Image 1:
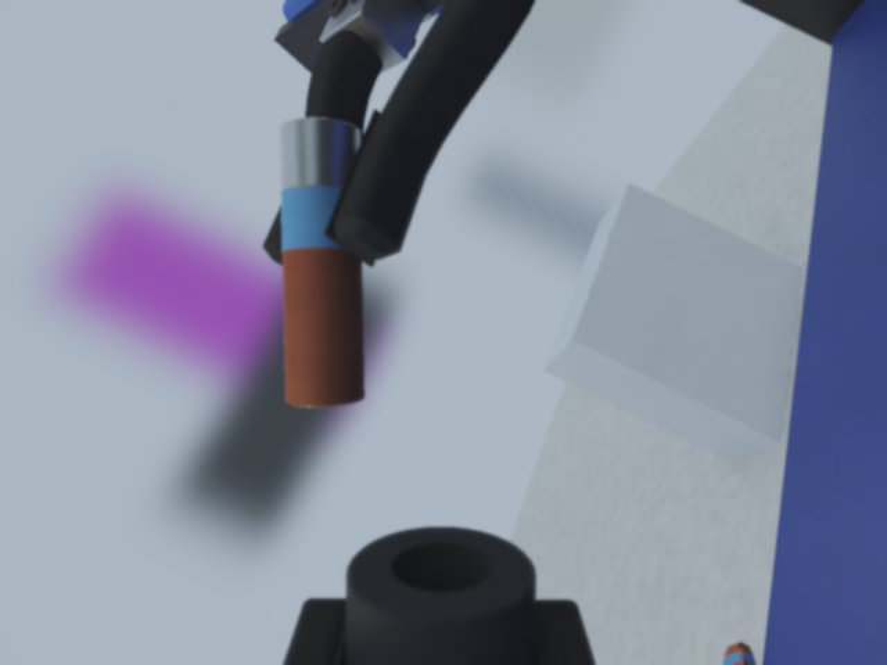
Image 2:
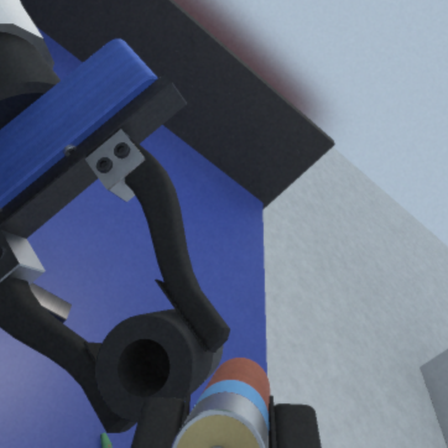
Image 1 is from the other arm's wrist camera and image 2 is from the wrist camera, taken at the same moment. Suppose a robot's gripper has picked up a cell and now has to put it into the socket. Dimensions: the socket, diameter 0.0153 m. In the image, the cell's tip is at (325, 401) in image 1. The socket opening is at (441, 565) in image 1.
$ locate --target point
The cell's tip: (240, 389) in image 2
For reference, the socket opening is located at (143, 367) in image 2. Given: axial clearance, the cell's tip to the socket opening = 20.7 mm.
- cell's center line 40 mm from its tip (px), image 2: (224, 442)
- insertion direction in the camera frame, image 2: [0.11, 0.27, 0.96]
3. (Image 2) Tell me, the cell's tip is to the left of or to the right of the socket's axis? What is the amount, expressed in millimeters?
right, 30.0 mm
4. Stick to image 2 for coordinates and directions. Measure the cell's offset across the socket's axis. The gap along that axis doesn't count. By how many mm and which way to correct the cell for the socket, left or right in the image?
30.0 mm left
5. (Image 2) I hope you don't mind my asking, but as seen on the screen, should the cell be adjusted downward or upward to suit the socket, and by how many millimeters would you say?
Upward, 1.5 mm
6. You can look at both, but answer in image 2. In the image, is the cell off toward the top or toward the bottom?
Bottom
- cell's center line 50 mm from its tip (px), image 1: (320, 129)
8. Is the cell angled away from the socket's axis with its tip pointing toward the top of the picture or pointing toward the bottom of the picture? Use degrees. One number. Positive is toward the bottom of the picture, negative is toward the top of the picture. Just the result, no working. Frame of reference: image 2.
-1
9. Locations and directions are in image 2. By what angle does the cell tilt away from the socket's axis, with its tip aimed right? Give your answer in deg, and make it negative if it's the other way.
-3
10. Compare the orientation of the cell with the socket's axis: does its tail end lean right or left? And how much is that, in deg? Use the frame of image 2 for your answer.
right, 3°
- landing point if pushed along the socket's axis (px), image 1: (326, 509)
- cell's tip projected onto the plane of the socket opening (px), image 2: (249, 375)
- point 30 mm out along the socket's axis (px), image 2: (104, 387)
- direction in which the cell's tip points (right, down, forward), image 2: [0.05, 0.25, 0.97]
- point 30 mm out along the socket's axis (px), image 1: (444, 370)
